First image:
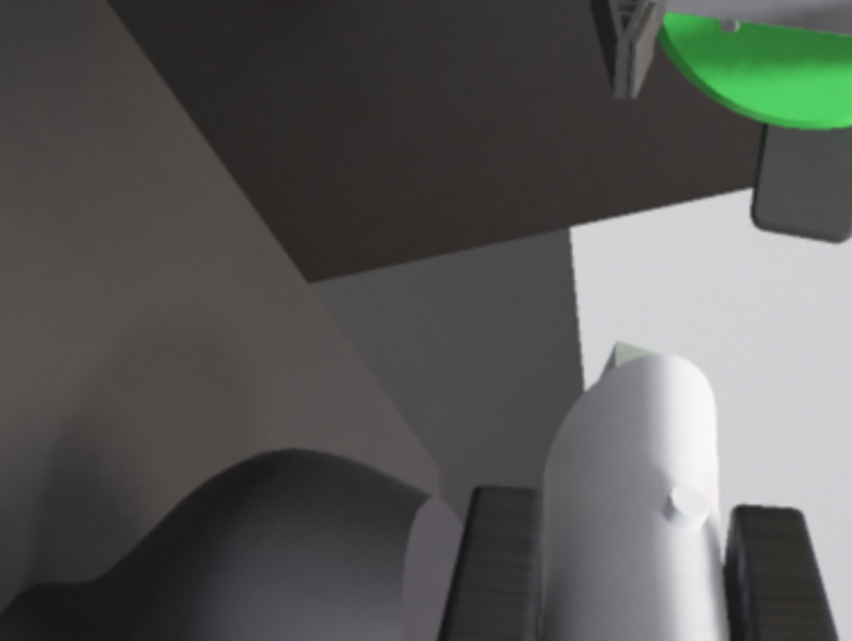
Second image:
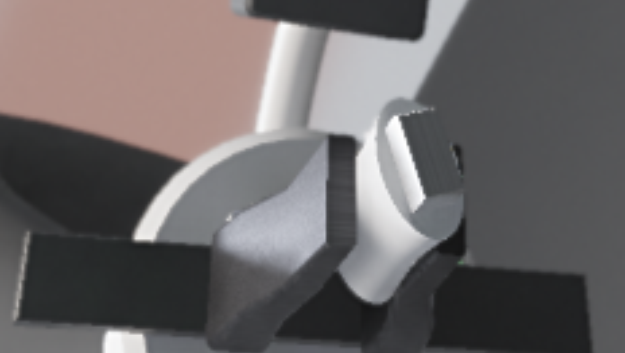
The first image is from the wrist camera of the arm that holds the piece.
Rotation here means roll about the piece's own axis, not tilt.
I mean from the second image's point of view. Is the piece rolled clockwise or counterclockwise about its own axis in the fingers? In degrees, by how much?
17° counterclockwise
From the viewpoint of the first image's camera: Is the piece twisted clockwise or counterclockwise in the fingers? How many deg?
17° clockwise
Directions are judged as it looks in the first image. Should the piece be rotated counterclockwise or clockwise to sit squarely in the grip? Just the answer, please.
Counterclockwise
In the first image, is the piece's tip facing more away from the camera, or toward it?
Away
